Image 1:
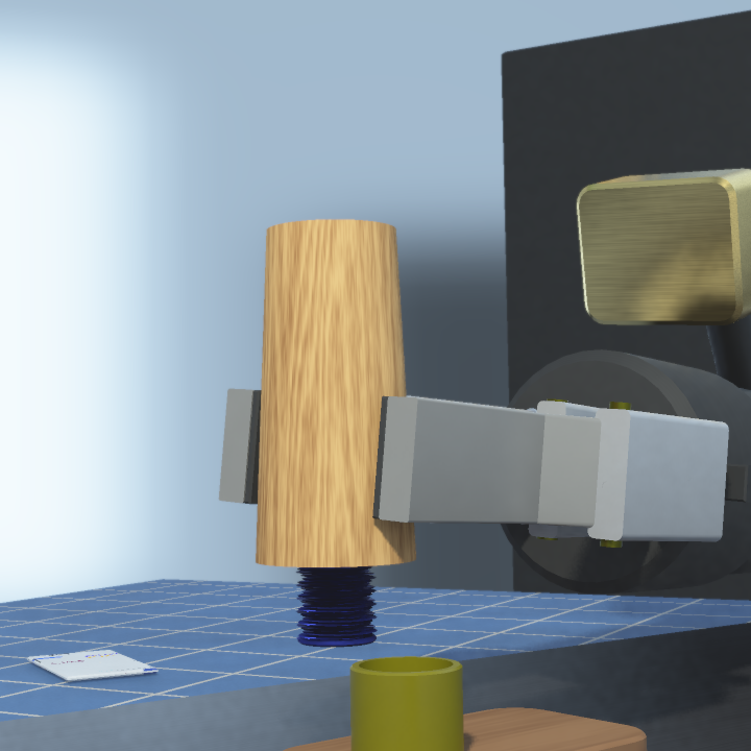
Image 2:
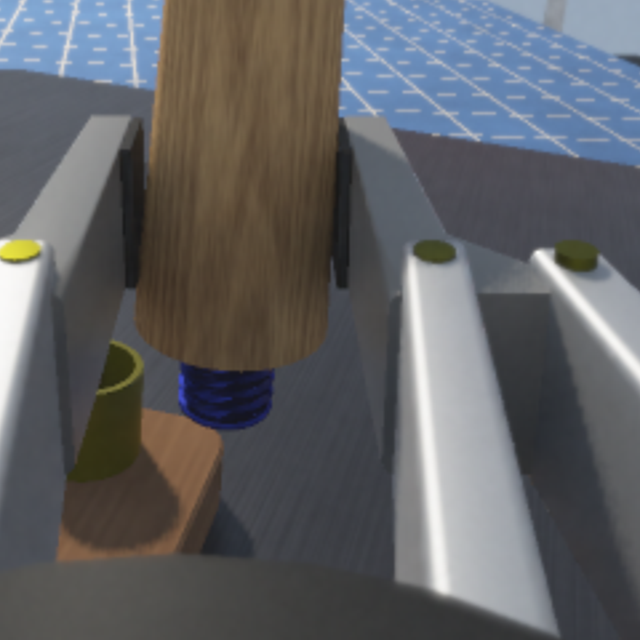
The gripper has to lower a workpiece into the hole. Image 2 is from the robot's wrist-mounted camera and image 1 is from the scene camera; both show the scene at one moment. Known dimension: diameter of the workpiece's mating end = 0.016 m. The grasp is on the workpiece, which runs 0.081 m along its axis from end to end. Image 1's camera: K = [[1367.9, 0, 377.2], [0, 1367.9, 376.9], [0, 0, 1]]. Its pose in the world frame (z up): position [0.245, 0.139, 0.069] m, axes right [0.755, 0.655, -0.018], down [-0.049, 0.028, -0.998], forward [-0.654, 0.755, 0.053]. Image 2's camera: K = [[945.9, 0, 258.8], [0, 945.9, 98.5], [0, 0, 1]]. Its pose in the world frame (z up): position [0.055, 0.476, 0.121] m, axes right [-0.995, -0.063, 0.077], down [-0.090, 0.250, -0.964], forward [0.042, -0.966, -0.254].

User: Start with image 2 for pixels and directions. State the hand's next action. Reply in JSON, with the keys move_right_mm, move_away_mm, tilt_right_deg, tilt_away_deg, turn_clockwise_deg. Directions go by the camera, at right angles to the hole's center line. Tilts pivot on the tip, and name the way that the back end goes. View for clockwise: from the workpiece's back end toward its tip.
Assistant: {"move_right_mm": -23.7, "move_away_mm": 12.9, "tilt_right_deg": 0, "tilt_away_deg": 0, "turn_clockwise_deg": 0}
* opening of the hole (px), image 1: (405, 664)
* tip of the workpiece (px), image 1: (337, 641)
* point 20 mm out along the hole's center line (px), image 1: (403, 550)
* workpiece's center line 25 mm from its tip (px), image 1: (335, 512)
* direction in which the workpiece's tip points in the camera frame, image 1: [0.02, 1.00, -0.05]
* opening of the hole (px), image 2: (88, 364)
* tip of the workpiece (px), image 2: (224, 404)
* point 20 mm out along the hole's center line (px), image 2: (91, 261)
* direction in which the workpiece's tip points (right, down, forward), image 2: [-0.07, 0.96, 0.25]
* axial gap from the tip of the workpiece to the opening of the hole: 1 mm
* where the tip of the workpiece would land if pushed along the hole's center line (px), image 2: (224, 409)
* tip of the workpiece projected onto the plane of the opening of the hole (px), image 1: (337, 646)
